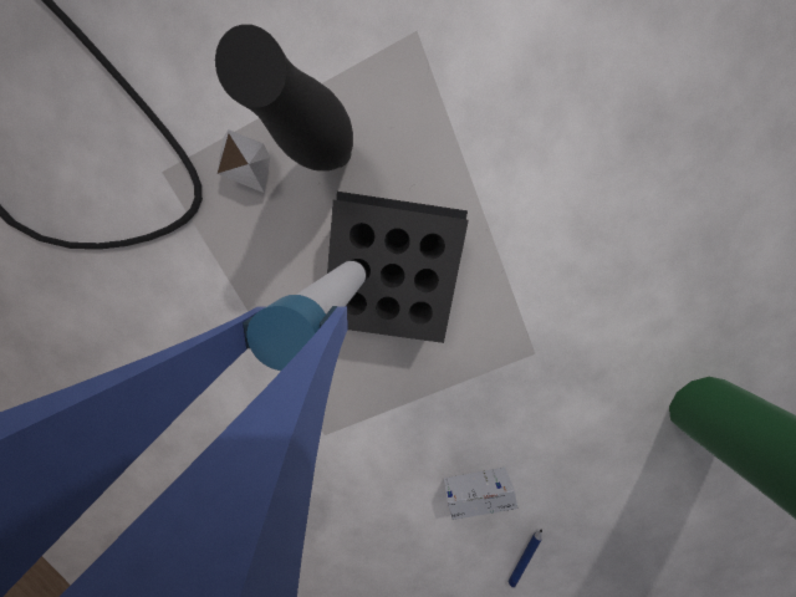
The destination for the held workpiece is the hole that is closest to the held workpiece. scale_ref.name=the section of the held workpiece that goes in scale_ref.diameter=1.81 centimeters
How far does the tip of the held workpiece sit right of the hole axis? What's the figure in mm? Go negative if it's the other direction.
0.1
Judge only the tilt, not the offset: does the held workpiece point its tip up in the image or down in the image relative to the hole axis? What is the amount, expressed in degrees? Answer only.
0°
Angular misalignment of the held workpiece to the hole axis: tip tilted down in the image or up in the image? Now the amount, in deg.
0°
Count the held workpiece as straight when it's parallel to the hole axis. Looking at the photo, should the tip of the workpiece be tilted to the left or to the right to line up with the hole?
To the left.
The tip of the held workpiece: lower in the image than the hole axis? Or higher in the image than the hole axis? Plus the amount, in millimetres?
Higher, 2.7 mm
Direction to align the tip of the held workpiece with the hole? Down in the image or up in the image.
Down
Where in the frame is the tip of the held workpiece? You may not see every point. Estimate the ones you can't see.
(352, 274)
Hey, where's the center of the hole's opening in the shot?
(358, 270)
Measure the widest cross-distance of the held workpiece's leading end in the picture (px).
25 px
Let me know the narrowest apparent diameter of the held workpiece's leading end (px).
24 px
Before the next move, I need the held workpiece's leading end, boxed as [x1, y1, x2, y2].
[339, 262, 364, 286]
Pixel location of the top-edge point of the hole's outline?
(357, 258)
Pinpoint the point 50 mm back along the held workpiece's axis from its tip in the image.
(331, 293)
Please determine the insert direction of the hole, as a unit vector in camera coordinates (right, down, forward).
[0.01, -0.27, 0.96]
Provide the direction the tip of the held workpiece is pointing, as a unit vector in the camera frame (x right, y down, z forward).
[0.05, -0.26, 0.96]
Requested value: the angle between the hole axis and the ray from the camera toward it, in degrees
13°
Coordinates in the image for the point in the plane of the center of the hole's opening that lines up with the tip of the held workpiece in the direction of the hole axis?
(358, 267)
